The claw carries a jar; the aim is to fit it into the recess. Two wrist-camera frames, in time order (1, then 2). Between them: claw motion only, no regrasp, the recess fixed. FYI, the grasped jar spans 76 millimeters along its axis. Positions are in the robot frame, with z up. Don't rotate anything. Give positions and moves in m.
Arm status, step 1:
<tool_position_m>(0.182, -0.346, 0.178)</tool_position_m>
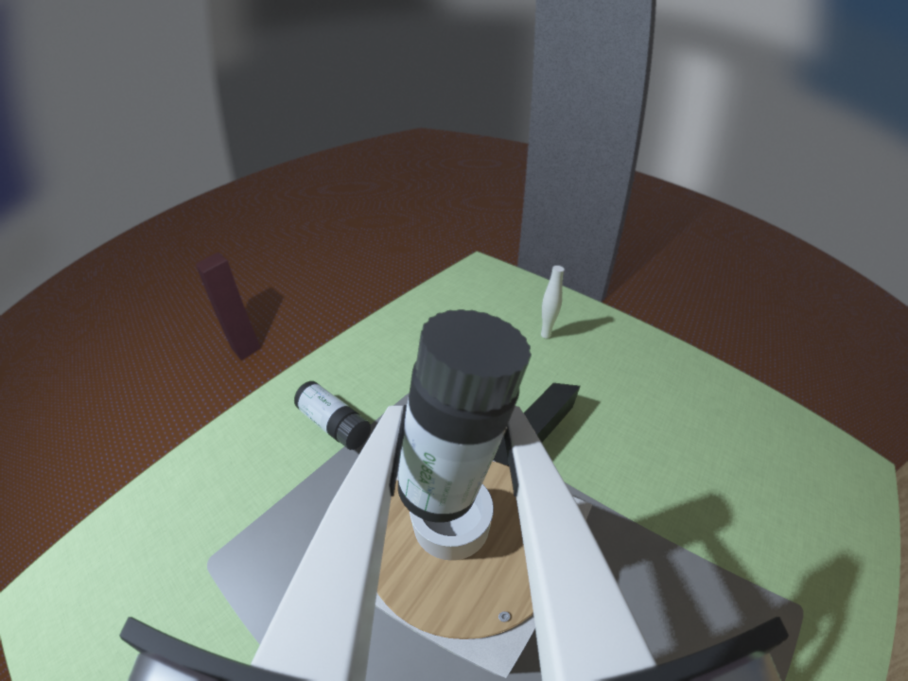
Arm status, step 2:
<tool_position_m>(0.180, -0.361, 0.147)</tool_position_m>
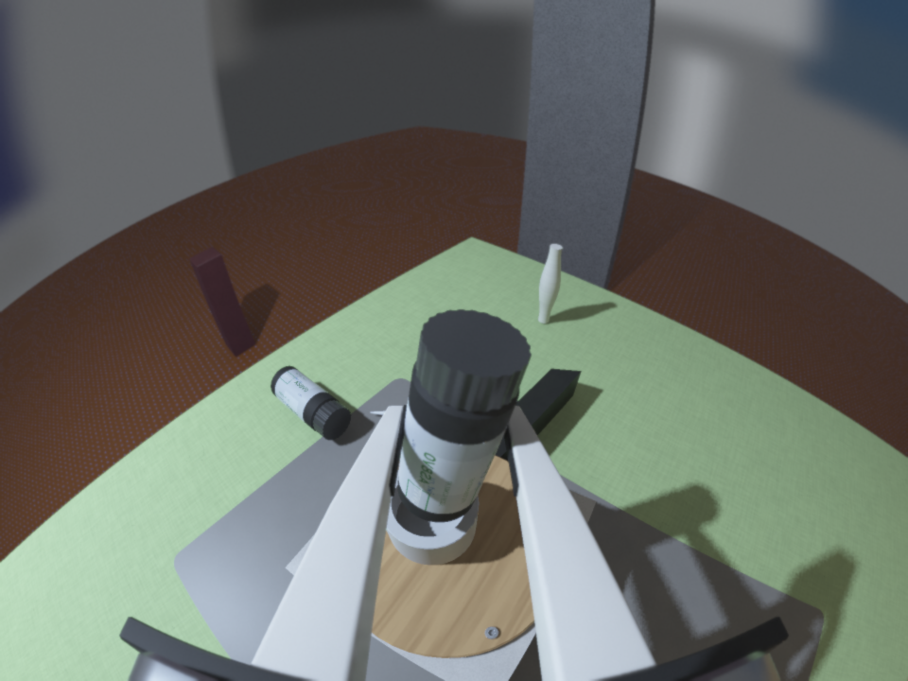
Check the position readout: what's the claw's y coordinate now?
-0.361

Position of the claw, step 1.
(0.182, -0.346, 0.178)
